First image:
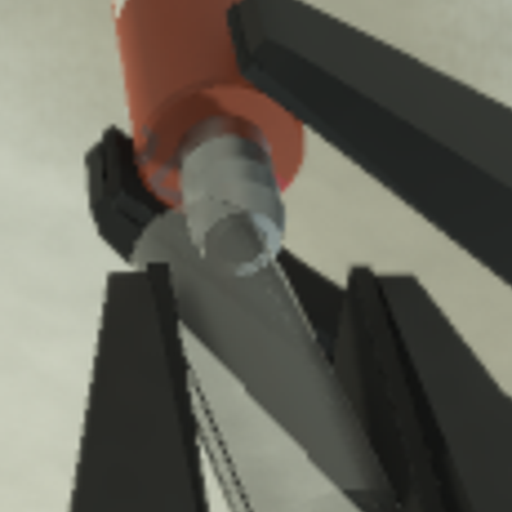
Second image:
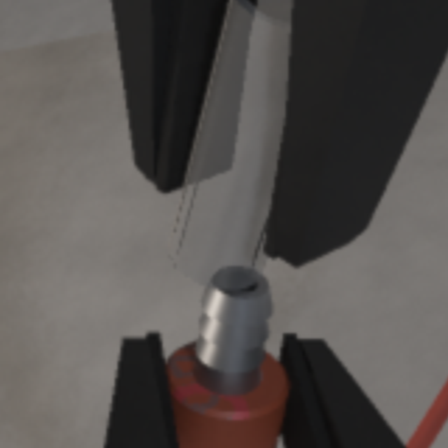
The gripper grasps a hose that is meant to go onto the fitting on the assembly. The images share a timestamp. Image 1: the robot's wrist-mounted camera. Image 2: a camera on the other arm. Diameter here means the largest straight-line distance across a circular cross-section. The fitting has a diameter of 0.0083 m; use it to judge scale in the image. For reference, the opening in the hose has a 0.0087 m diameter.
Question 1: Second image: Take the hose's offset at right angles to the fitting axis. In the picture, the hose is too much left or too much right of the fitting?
Too much left
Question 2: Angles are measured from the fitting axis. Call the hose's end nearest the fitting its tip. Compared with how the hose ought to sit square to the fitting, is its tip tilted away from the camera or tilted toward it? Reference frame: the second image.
Away from the camera
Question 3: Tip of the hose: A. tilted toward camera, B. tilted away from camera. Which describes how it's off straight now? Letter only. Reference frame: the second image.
B
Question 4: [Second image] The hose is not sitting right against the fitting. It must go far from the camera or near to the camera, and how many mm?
Near to the camera, by 2.5 mm.
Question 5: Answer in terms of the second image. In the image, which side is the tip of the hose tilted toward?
Left
